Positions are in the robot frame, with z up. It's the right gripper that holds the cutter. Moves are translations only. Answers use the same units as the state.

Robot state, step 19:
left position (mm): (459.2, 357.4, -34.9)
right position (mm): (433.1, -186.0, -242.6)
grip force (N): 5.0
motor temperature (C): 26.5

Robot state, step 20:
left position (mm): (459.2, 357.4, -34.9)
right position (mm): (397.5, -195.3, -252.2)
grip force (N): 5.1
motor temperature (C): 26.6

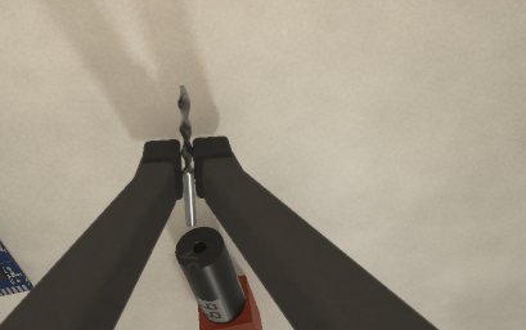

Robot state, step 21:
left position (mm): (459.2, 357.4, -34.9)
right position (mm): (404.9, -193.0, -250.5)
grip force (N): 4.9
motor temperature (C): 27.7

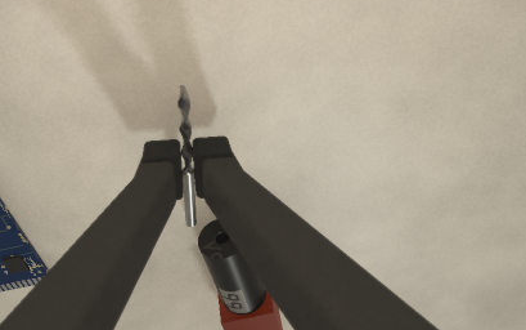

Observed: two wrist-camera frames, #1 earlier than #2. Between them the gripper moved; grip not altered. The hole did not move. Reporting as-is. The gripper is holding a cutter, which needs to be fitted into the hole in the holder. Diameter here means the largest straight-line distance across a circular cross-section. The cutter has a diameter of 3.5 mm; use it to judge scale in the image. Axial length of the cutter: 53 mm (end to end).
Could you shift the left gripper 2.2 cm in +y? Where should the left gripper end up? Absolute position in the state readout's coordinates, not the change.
(459.2, 379.4, -34.9)
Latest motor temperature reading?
27.7 C
